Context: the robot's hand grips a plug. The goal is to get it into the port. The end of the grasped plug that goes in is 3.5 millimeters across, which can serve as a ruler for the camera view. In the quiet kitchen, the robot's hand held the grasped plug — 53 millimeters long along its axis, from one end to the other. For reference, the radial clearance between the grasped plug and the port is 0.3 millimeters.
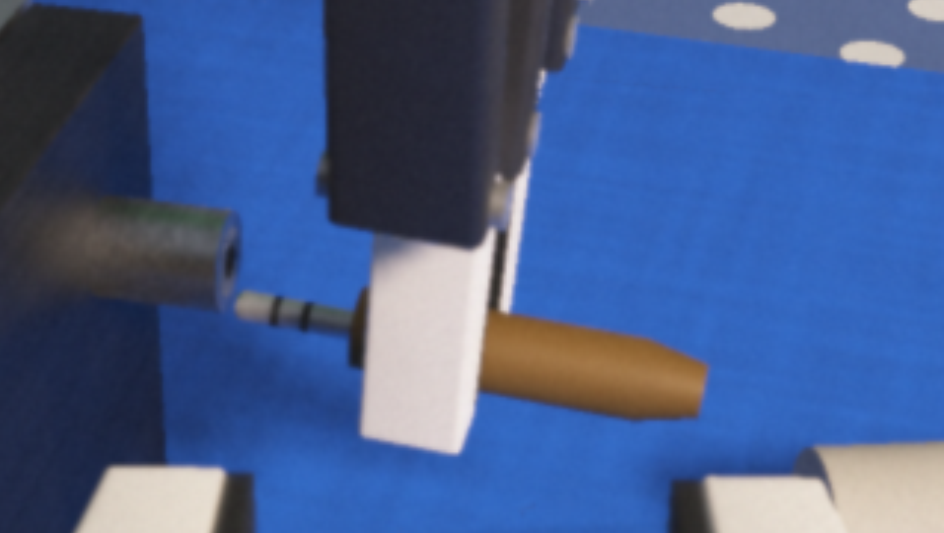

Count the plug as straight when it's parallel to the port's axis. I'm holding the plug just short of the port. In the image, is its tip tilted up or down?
Up
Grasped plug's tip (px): [238, 304]
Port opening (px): [229, 261]
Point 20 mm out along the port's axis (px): [402, 283]
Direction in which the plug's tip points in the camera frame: [-0.97, -0.19, 0.14]
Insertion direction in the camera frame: [-0.98, -0.14, 0.17]
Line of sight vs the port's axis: 76°
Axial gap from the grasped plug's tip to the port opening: 1.3 mm
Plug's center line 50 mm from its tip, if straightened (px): [677, 360]
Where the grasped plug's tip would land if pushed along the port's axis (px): [227, 302]
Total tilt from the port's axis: 4°
